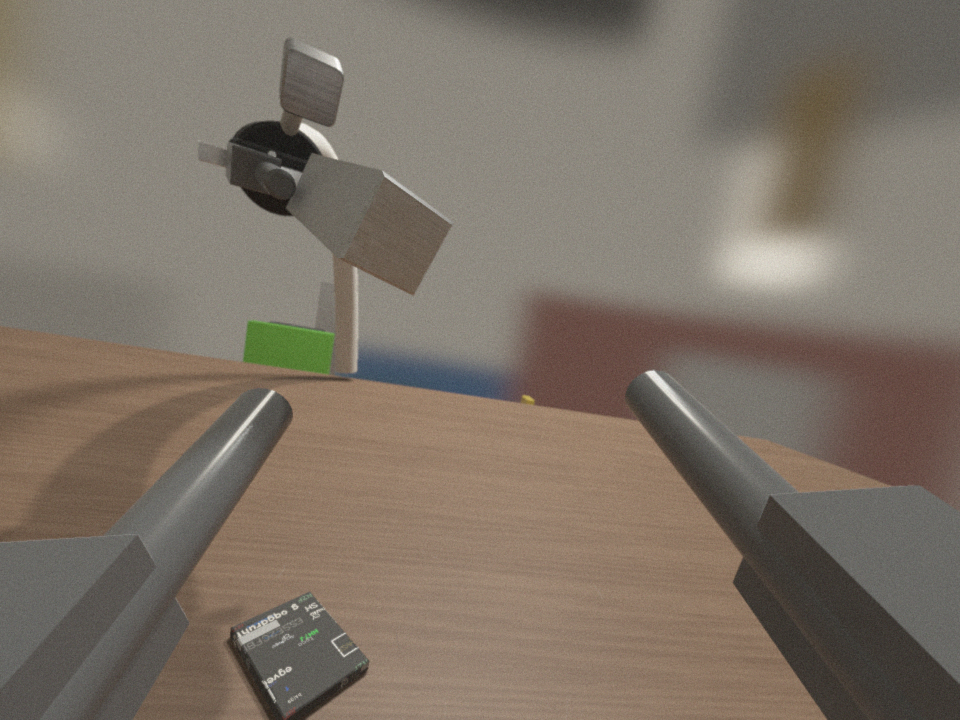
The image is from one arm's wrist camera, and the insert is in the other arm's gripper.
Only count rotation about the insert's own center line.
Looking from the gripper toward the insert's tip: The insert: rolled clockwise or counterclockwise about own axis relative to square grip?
Counterclockwise
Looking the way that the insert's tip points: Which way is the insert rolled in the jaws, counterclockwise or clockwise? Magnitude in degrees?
Counterclockwise, 17 deg
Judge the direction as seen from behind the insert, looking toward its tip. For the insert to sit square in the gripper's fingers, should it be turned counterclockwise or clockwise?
Clockwise
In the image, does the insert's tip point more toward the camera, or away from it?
Toward
